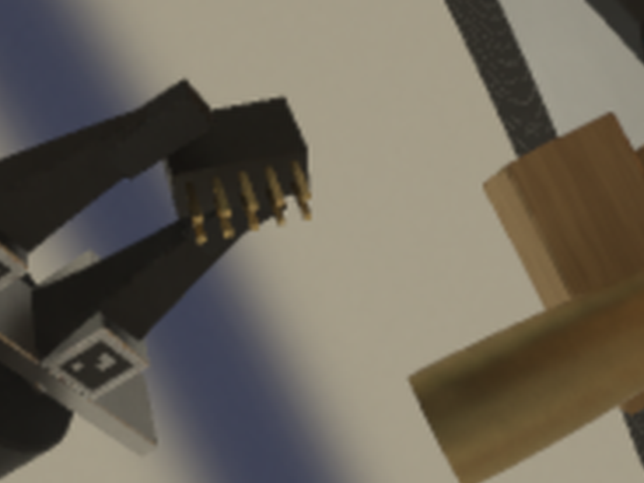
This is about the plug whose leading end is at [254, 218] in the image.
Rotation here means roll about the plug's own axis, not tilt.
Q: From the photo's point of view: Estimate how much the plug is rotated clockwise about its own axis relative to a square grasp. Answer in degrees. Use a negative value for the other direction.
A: 28

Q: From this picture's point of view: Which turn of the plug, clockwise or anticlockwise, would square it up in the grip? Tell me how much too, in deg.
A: Anticlockwise, 28°
